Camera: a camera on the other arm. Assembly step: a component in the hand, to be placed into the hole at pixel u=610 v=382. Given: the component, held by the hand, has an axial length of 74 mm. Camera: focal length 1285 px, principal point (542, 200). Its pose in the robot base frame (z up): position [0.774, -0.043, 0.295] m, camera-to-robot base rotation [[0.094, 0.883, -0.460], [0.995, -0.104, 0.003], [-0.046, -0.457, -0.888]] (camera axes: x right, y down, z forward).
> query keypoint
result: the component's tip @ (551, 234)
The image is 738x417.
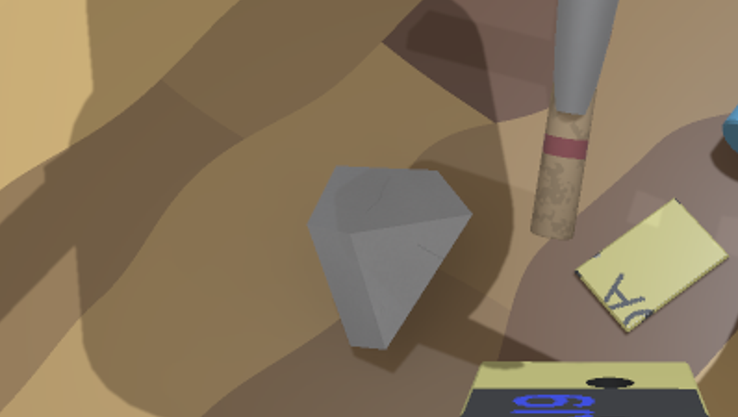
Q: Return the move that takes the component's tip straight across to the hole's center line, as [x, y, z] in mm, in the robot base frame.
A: [-0.1, 6.9, -1.5]

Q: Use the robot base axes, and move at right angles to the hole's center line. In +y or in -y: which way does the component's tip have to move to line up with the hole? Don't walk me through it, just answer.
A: +y

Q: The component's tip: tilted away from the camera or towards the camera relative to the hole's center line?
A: away

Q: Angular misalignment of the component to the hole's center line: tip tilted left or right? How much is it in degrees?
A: 9° left

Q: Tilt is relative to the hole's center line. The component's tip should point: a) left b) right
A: b

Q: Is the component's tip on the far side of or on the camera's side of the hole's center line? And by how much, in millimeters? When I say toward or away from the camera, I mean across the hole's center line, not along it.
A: 1.6 mm to the camera's side

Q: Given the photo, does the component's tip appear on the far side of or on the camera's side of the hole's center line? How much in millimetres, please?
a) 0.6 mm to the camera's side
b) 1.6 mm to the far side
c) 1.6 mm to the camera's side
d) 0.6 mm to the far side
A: c

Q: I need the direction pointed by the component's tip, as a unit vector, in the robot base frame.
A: [0.78, -0.25, -0.58]

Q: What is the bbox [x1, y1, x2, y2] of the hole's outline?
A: [585, 377, 634, 388]

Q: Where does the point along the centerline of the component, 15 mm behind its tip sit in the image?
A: (571, 109)

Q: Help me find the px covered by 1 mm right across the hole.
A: 8.4

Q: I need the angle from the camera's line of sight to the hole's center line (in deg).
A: 78

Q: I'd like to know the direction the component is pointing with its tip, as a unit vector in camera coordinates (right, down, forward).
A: [-0.15, 0.98, 0.16]

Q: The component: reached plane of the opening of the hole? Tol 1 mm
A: no

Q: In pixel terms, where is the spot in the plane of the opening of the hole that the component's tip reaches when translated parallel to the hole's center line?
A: (552, 385)

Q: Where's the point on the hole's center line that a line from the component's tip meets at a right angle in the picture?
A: (610, 233)

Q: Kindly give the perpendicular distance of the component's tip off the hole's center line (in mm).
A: 7.1
